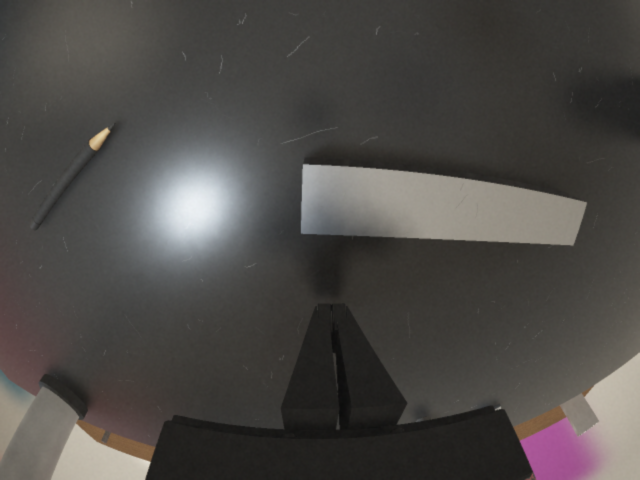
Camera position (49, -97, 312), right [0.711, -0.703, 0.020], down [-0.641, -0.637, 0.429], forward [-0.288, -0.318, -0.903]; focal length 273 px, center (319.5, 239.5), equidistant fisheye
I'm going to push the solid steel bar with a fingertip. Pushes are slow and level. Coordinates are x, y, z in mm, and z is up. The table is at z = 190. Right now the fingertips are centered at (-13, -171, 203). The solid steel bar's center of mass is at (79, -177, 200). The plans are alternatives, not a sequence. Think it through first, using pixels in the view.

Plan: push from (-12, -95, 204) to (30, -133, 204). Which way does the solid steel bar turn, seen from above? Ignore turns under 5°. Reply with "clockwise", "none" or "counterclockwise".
Center of mass: (474, 205)
Path: (213, 219) to (342, 212)
The line of the push goes through the center of mass.
That leaves almost no lever to turn it.
Answer: none

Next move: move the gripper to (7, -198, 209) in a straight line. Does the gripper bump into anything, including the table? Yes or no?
Path of the gripper's tip: (330, 314) to (393, 327)
Height above the table: 13 mm to 19 mm
Nothing is in the way.
Answer: No

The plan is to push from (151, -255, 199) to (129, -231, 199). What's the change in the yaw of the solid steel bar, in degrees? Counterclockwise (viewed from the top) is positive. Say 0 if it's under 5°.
Center of mass: (474, 205)
Path: (586, 220) to (561, 216)
The line of the push goes through the center of mass.
That leaves almost no lever to turn it.
Answer: 0

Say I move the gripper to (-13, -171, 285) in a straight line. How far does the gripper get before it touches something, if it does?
Path of the gripper's tip: (330, 314) to (342, 472)
Height above the table: 13 mm to 95 mm
Nothing is in the way.
Answer: All the way
